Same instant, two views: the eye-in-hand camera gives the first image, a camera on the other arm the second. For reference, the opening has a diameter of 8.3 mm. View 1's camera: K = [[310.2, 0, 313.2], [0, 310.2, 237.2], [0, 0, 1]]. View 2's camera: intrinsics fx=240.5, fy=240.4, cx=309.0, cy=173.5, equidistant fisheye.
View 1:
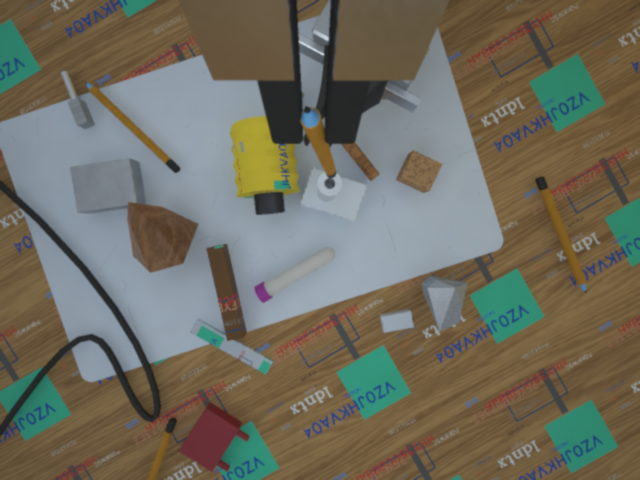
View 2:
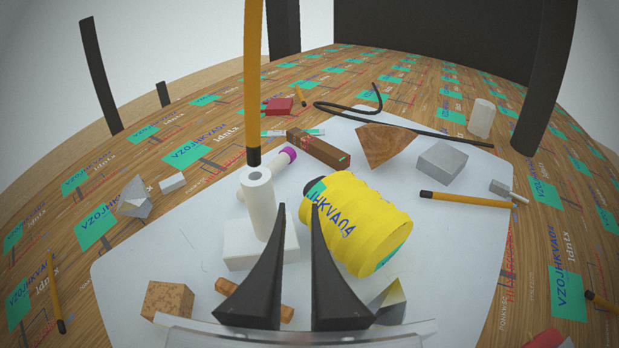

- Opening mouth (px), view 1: (329, 183)
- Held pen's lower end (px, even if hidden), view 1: (331, 173)
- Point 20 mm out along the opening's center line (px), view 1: (331, 179)
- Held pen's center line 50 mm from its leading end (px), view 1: (325, 157)
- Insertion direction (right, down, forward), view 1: [0.00, -0.03, 1.00]
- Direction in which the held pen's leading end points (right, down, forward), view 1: [0.12, -0.03, 0.99]
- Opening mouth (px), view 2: (255, 175)
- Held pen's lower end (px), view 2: (254, 164)
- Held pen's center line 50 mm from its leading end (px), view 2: (251, 67)
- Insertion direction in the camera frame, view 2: [0.03, 0.78, 0.62]
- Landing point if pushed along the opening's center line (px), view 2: (257, 181)
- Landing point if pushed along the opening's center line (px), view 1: (330, 175)
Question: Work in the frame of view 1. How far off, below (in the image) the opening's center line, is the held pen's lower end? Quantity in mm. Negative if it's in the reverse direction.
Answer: -5.8
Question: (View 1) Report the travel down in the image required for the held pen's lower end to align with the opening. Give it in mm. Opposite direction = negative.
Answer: 5.8
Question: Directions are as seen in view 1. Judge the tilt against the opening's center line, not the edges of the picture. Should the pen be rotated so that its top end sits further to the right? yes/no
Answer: yes
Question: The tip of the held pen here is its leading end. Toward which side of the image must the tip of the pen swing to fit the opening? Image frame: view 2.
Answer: Right
